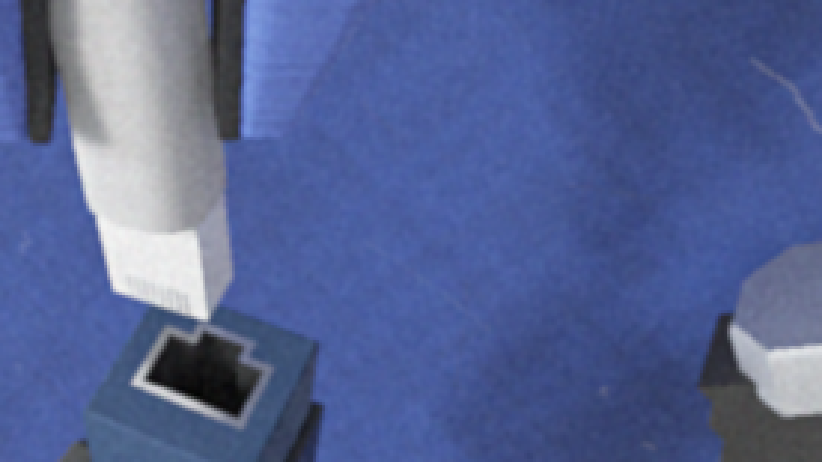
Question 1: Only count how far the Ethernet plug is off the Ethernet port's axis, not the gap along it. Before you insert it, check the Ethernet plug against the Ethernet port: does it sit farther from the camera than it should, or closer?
Farther
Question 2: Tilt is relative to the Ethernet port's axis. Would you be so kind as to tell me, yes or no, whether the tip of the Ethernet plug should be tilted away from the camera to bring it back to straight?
Yes
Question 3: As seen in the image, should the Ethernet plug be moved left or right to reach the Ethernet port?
Right
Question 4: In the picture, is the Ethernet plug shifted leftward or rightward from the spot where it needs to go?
It's shifted leftward.
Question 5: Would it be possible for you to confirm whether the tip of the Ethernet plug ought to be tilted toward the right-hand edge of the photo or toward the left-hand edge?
It ought to be tilted toward the left-hand edge.
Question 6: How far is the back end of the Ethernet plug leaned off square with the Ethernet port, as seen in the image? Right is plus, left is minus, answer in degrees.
-4°
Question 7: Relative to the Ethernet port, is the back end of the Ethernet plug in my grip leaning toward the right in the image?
No
